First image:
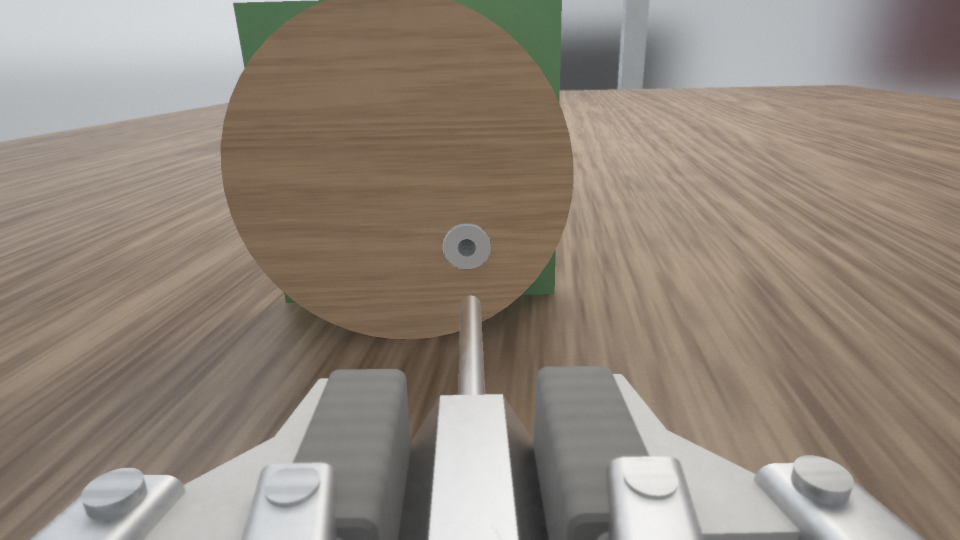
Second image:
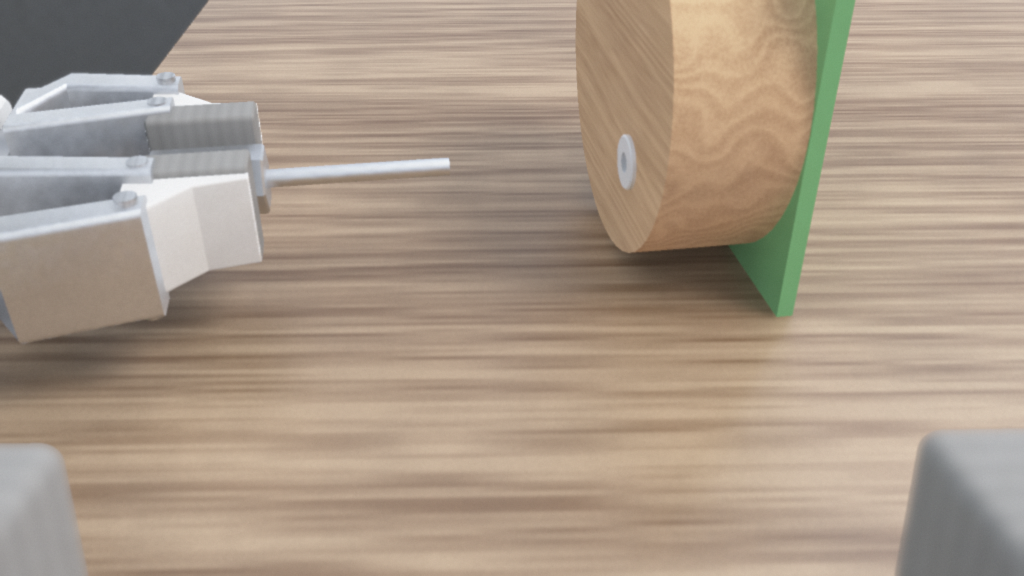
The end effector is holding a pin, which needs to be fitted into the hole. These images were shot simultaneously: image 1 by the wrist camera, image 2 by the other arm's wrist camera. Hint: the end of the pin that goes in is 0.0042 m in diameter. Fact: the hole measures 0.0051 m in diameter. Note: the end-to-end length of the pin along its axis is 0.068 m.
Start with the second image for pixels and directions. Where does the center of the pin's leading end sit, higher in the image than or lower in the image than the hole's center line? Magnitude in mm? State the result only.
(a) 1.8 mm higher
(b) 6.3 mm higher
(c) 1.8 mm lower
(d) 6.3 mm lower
a

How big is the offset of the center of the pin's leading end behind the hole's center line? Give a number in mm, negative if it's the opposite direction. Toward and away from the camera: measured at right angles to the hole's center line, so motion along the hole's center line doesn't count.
-1.9

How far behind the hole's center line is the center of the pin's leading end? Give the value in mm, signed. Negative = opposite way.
-1.9

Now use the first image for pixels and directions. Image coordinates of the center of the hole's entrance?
(466, 247)

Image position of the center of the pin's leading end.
(470, 304)

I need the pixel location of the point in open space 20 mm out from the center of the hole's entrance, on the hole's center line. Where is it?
(466, 274)

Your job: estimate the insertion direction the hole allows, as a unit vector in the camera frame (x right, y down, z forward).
[-0.02, -0.38, 0.92]

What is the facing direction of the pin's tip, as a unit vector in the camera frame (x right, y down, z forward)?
[-0.02, -0.38, 0.92]

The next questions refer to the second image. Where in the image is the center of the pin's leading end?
(448, 166)

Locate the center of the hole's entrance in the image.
(623, 162)

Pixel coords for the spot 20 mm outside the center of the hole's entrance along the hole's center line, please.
(543, 167)

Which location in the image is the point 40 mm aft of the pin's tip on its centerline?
(276, 178)

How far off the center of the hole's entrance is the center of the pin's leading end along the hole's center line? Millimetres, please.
43.0 mm

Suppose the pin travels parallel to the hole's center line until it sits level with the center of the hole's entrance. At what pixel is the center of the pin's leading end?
(625, 154)

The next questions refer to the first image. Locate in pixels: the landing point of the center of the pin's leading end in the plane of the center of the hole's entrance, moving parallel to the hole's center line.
(469, 239)

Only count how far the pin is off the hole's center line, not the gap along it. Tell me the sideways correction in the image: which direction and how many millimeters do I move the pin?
Left, 0.8 mm

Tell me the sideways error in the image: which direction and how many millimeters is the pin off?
Right, 0.8 mm
